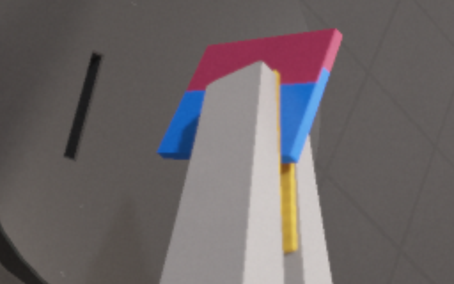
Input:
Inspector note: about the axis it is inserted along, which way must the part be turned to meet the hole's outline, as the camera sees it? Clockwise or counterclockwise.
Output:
counterclockwise
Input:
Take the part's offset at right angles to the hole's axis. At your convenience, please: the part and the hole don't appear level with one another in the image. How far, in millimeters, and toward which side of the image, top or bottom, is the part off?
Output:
Toward the bottom, 0.7 mm
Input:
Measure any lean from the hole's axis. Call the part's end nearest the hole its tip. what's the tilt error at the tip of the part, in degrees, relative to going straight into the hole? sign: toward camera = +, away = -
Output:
+5°
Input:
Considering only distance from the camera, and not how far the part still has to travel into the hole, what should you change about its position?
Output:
Move it farther from the camera
